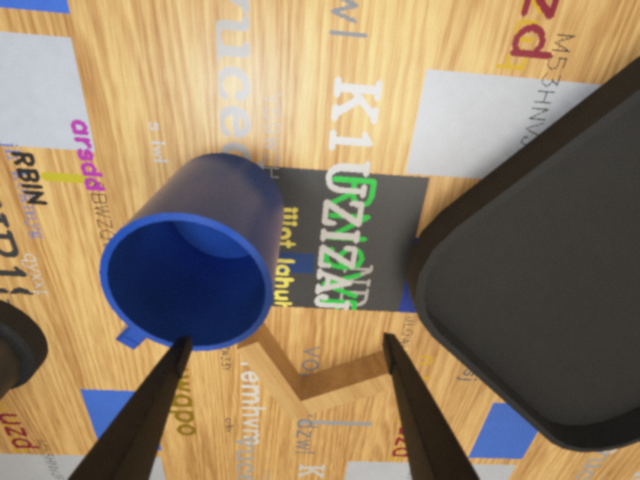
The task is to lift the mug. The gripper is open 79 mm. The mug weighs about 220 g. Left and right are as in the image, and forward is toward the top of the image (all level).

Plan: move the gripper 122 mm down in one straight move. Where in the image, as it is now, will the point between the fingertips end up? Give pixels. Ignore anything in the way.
[296, 215]

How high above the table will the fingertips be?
-3 mm

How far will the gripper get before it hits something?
About 116 mm
